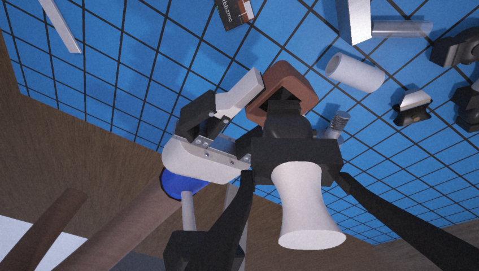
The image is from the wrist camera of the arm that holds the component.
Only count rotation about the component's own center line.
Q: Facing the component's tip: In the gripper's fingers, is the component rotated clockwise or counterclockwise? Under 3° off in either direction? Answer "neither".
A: neither
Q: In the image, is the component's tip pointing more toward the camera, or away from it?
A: away
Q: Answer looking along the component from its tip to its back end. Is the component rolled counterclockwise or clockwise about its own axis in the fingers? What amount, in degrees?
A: 0.0°
